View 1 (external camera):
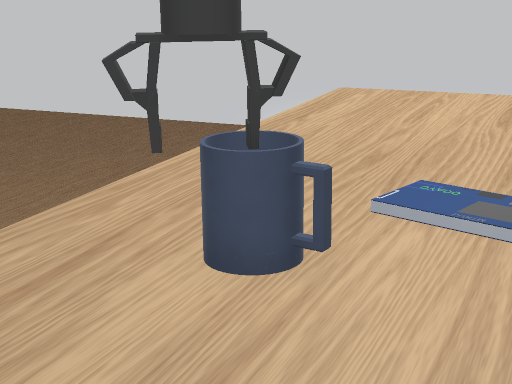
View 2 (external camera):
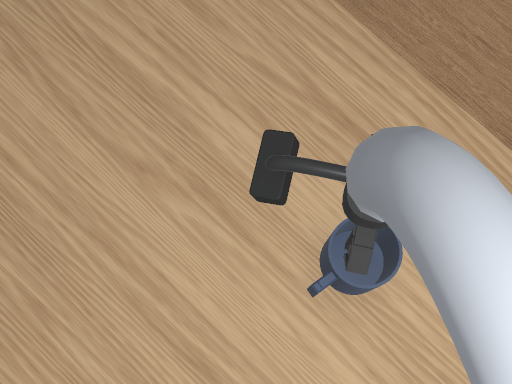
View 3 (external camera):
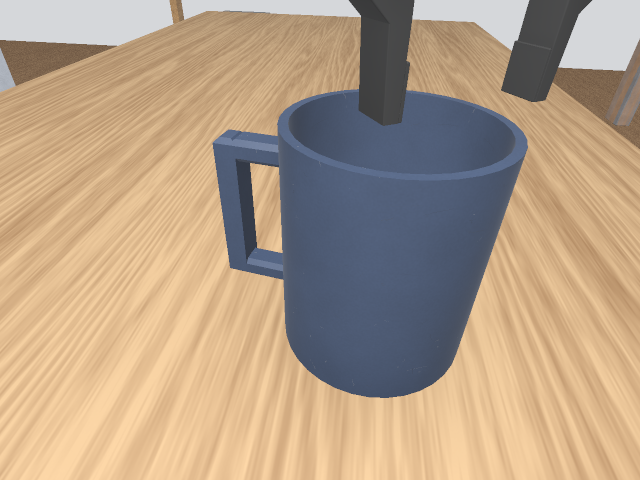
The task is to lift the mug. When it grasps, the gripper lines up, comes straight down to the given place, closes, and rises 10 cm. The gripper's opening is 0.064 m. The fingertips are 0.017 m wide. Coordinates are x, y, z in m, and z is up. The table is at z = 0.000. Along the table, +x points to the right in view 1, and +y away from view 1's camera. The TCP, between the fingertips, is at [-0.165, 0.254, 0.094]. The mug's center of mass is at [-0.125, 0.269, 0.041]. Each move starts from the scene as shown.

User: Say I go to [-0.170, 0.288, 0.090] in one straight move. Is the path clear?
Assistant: Yes.

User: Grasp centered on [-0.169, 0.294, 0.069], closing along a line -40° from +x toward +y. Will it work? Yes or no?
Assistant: Yes

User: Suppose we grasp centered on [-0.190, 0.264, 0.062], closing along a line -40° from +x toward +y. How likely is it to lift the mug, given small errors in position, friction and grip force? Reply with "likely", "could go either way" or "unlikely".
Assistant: unlikely

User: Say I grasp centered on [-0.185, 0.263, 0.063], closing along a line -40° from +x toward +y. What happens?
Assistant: A finger hits the mug on the way in.

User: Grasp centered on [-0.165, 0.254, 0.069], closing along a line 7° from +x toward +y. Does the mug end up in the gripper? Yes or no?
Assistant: Yes

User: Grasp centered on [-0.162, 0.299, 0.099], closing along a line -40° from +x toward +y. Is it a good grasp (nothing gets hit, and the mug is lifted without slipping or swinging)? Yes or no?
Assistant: No

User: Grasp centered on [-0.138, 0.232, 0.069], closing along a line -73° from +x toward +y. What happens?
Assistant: It's held firmly, and lifts cleanly.

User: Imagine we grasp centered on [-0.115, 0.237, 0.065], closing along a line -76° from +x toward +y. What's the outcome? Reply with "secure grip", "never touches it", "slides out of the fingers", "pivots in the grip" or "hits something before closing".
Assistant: secure grip

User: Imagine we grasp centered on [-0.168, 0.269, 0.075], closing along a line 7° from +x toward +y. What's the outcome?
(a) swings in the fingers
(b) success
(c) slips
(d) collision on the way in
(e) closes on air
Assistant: b

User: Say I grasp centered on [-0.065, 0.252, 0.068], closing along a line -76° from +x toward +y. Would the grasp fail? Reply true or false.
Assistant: true

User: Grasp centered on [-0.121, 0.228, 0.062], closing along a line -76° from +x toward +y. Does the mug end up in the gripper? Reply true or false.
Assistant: true
